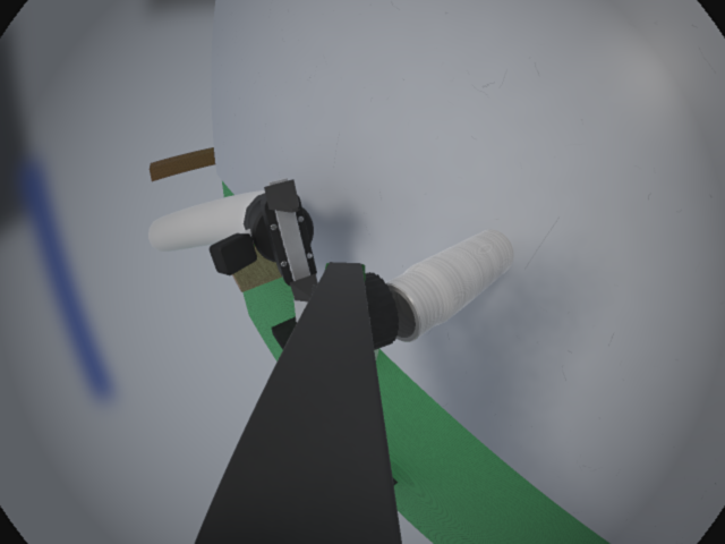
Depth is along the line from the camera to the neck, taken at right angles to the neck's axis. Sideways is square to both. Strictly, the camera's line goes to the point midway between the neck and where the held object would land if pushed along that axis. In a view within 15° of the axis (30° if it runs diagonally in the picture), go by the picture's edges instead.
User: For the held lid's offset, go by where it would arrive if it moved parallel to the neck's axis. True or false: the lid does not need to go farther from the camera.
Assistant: True

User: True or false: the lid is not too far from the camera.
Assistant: False

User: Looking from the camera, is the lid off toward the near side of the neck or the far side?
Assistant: Far side

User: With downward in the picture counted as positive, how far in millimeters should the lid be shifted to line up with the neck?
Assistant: +6.2 mm

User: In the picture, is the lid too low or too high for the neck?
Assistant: It's too high in the picture.

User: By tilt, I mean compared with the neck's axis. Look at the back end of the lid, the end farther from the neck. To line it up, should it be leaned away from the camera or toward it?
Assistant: Toward it

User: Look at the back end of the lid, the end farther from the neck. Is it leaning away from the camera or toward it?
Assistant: Away

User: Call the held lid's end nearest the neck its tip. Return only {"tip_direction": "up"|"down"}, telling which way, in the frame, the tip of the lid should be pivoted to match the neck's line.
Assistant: {"tip_direction": "up"}

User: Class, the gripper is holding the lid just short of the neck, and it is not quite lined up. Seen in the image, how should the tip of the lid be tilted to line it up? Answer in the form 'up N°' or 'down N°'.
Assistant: up 11°
